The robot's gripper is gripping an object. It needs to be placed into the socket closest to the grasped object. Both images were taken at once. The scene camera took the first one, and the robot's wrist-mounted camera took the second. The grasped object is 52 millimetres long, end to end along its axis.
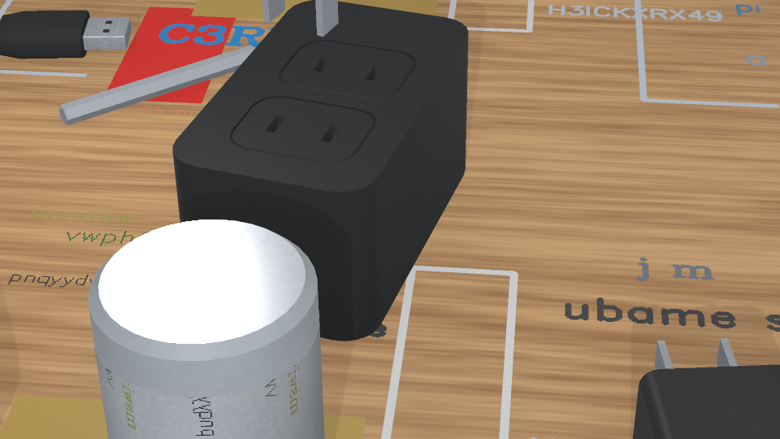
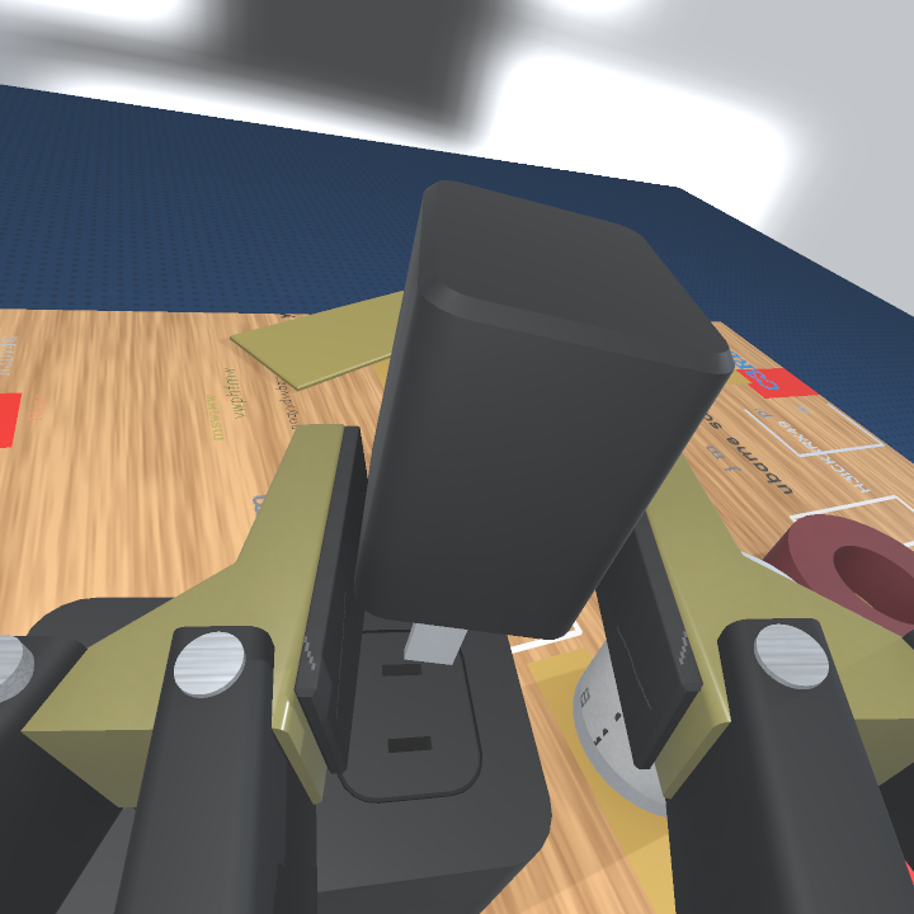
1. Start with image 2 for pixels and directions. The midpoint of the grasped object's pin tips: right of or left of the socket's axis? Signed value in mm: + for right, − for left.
-1
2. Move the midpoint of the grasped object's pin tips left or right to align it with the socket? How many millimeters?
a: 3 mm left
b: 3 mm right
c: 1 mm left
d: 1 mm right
d
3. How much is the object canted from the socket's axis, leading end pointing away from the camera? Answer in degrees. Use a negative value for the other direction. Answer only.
-1
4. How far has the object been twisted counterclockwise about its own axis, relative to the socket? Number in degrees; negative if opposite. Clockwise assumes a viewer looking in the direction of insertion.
-9
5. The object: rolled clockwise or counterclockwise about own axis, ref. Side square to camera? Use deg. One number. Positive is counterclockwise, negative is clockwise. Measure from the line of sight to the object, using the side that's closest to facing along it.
+16
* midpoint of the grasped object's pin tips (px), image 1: [301, 23]
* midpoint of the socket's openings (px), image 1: [303, 128]
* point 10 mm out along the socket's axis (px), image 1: [301, 87]
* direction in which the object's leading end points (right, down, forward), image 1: [0.01, 0.81, 0.59]
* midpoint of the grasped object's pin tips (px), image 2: [428, 617]
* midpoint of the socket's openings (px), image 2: [405, 705]
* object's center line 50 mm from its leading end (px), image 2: [554, 272]
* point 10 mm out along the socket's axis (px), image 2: [416, 673]
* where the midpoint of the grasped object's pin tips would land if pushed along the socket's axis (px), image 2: [399, 704]
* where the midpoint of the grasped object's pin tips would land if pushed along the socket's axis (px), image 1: [305, 126]
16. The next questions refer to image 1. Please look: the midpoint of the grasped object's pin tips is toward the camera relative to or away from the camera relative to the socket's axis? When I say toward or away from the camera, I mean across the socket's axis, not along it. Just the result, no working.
away
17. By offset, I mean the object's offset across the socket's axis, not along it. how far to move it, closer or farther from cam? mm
closer, 1 mm
